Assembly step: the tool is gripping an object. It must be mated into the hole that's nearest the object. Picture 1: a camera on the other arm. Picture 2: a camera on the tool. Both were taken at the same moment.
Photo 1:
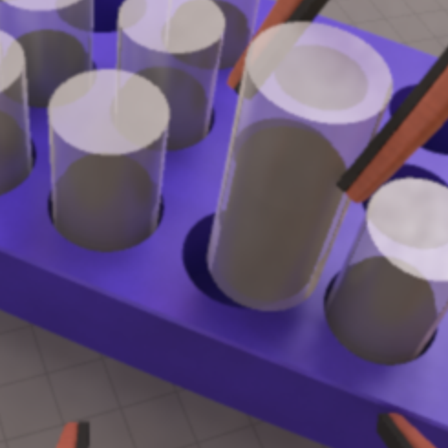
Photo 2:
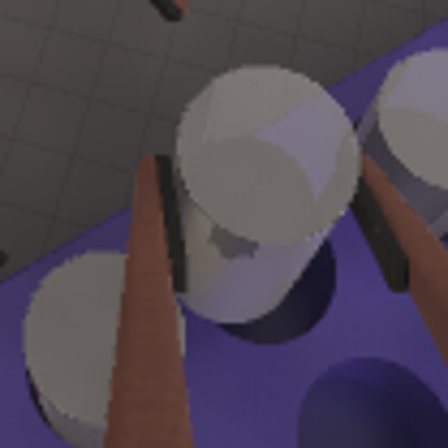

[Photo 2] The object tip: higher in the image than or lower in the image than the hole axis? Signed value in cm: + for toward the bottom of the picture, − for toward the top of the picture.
-0.09
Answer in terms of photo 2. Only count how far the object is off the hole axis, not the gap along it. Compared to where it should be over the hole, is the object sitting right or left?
left
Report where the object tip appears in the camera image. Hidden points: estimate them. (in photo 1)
(263, 264)
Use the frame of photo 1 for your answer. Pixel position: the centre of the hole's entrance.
(242, 256)
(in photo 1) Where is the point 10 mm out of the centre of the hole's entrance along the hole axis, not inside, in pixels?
(249, 228)
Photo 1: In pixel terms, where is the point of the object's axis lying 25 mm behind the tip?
(287, 184)
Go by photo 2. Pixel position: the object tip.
(226, 251)
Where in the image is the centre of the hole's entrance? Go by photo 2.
(262, 265)
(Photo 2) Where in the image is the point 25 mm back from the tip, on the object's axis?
(243, 211)
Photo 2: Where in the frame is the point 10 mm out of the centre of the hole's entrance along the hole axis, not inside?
(270, 251)
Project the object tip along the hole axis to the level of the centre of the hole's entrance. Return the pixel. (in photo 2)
(223, 260)
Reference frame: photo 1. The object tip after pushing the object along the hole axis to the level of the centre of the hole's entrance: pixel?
(258, 280)
